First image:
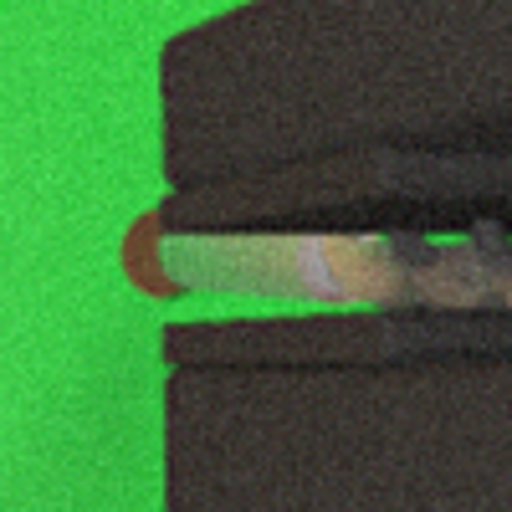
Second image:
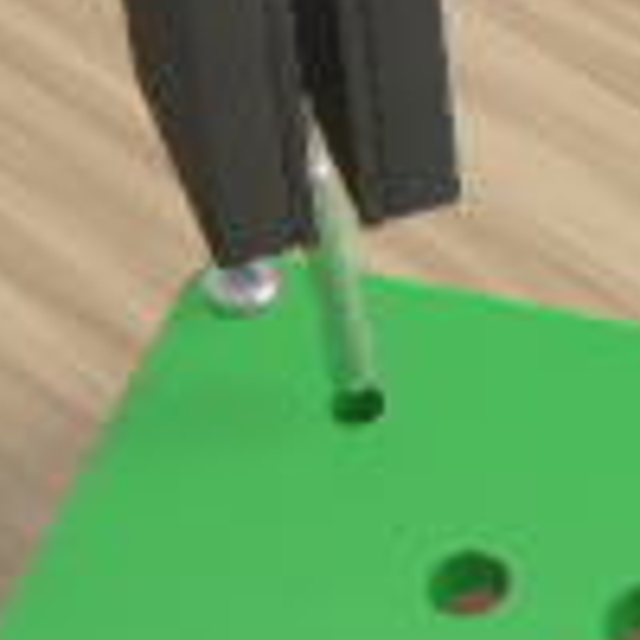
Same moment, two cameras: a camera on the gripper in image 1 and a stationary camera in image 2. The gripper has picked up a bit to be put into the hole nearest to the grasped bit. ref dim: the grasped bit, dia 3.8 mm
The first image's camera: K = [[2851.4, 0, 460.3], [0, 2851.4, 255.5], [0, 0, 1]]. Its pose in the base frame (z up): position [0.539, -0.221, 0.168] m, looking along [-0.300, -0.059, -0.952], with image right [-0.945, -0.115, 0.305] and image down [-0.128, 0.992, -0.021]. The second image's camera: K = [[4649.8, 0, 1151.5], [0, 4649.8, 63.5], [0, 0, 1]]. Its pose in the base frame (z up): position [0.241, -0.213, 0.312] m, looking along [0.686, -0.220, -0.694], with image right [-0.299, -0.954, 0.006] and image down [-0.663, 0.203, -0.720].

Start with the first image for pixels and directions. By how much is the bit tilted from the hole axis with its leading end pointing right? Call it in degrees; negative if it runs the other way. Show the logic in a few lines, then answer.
Leading end at (193, 251)
30 mm back along its center line: (366, 261)
If it were straight, that would be at (350, 234)
The difference has a component of 16.3 px right
At about 23.41 px/mm, that's 16.3 / 23.41 = 0.7 mm
Its rear end leans asin(0.7 / 30) = 1° that way, so its leading end points left
Answer: -1
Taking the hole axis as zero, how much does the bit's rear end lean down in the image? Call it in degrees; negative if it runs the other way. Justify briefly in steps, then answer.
Leading end at (193, 251)
30 mm back along its center line: (366, 261)
If it were straight, that would be at (350, 234)
The difference has a component of 27.0 px down in the image
At about 24.29 px/mm, that's 27.0 / 24.29 = 1.1 mm
Its rear end leans asin(1.1 / 30) = 2° that way, so its leading end points up in the image
Answer: 2
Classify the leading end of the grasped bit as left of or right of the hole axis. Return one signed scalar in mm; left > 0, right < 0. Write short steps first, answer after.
Leading end at (193, 251), hole at (166, 253)
Gap along the axis ≈ 3.8 mm
Pushed straight in, it lands at (177, 252)
Its miss has a component of 10.7 px right
Scale that way ≈ 18.78 px/mm
Offset = 10.7 / 18.78 = 0.6 mm
Answer: -0.6
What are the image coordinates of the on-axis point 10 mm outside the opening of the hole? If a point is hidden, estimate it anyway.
(209, 248)
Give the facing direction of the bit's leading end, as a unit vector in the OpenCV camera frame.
[-0.33, -0.02, 0.94]
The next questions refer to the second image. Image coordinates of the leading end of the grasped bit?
(353, 379)
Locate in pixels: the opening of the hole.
(355, 405)
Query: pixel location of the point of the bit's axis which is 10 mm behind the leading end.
(335, 300)
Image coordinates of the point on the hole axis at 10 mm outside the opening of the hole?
(342, 323)
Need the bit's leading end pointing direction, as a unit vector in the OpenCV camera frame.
[0.02, 0.69, 0.72]
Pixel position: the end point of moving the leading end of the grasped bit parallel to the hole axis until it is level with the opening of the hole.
(358, 409)
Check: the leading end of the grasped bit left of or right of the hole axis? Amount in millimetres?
0.1 mm right
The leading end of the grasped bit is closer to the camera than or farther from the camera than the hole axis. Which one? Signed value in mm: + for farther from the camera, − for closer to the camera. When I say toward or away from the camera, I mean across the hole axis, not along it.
-0.6
